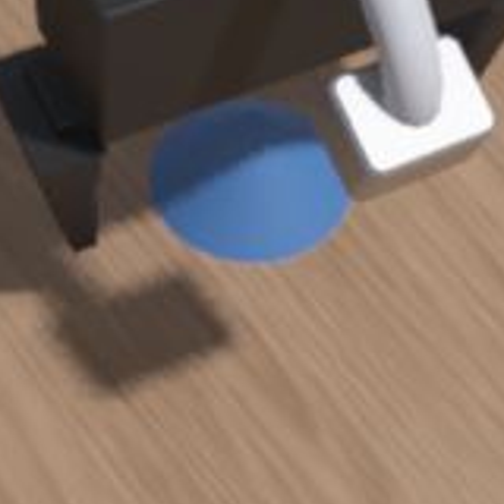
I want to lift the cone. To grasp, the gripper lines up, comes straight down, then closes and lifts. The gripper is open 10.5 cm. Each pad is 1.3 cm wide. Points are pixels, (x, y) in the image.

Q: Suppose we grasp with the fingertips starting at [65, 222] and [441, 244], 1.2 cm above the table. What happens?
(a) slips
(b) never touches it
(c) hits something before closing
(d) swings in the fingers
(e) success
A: b
